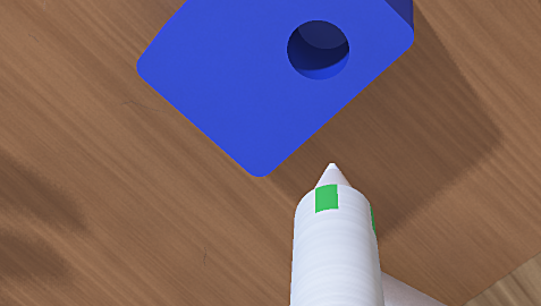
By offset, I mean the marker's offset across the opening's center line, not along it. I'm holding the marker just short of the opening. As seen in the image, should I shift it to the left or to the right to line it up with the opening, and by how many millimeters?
To the left, 8.3 mm

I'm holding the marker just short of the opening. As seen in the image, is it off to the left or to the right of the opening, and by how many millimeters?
To the right, 8.3 mm

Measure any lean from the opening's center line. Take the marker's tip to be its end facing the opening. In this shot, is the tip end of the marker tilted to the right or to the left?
It's tilted to the left.

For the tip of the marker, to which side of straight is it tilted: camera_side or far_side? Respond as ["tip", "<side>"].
["tip", "far_side"]

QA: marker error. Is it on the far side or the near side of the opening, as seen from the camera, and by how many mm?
Far side, 9.8 mm

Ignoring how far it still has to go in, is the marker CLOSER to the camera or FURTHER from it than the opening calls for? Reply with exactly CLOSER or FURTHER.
FURTHER
